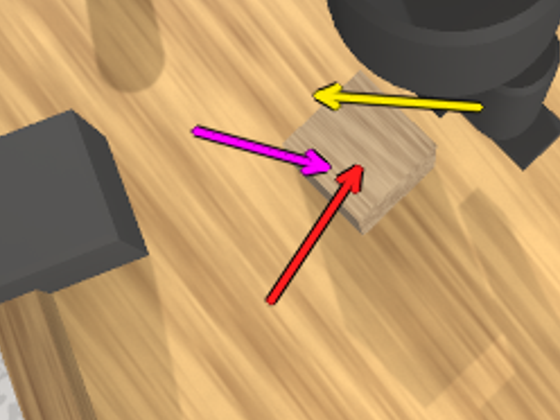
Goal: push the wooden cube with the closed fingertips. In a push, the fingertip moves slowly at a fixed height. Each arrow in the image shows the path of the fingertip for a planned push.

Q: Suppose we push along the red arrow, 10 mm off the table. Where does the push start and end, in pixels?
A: From (270, 300) to (357, 169)

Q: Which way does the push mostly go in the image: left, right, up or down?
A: up

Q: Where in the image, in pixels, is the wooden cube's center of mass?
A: (361, 155)

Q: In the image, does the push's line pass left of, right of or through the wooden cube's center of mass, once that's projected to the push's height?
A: Through it

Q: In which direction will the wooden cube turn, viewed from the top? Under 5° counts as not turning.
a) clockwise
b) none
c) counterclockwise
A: b
